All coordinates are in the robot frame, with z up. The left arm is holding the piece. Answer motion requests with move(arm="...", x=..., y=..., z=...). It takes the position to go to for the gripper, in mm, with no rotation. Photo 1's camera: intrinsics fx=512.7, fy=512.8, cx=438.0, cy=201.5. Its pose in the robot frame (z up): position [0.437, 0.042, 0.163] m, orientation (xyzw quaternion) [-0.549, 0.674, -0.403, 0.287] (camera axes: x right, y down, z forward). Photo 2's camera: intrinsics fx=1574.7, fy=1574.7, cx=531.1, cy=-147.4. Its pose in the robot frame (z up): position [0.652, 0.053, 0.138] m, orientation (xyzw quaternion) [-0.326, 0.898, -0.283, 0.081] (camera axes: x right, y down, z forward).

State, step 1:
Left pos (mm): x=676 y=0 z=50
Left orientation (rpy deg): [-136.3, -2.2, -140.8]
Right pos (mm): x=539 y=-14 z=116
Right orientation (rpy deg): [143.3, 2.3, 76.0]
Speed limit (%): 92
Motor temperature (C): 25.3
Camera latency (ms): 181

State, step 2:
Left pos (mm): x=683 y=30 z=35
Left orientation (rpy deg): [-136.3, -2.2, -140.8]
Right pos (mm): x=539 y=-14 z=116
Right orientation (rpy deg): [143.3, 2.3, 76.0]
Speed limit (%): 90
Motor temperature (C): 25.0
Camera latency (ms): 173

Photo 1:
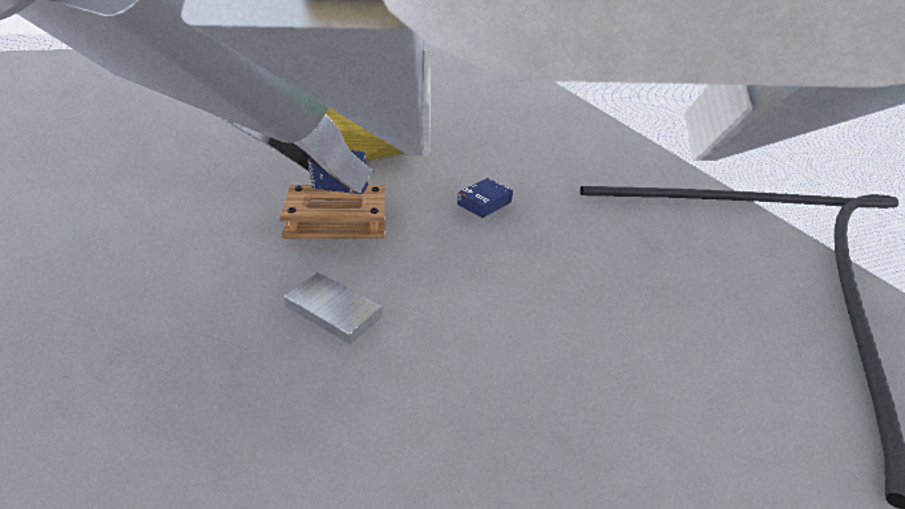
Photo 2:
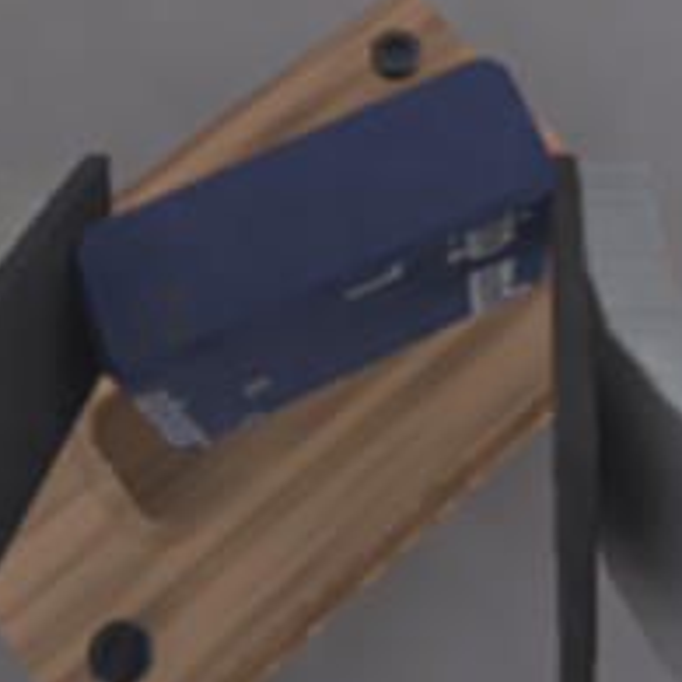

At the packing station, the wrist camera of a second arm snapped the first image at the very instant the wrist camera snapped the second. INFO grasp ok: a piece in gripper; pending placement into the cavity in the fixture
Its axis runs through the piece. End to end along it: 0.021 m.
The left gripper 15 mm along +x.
move(arm="left", x=698, y=30, z=35)
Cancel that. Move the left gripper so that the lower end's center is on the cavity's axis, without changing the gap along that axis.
move(arm="left", x=688, y=33, z=35)
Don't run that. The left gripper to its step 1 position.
move(arm="left", x=676, y=0, z=50)
